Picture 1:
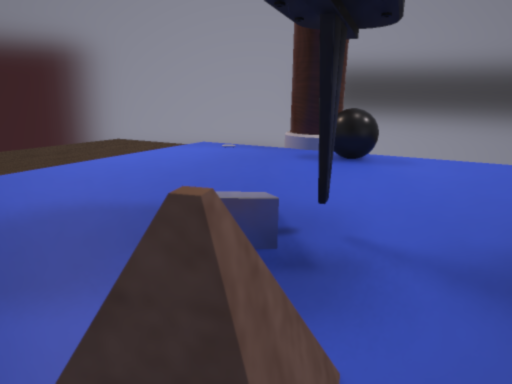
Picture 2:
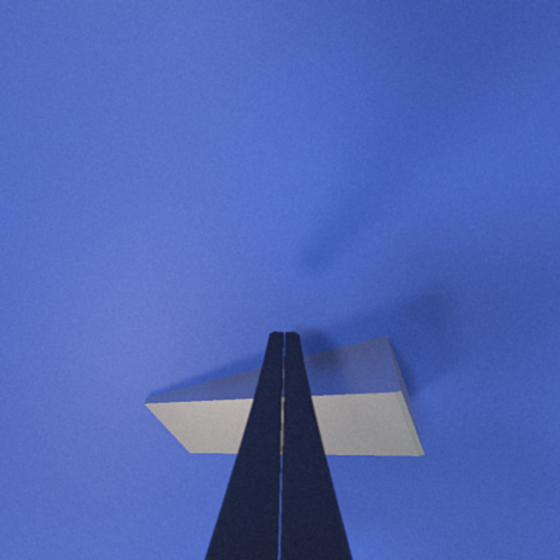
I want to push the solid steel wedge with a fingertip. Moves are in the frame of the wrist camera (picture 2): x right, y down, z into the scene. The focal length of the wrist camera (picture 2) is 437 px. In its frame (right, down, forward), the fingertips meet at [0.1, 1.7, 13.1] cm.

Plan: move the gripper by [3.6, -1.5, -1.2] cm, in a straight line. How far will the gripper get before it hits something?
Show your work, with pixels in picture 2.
Path of the gripper's tip: [284, 335] to [416, 287]
Height above the table: 1.5 cm to 1.5 cm
Nothing is in the way.
Answer: All the way

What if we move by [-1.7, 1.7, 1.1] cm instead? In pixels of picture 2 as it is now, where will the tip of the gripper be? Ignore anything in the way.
[231, 382]
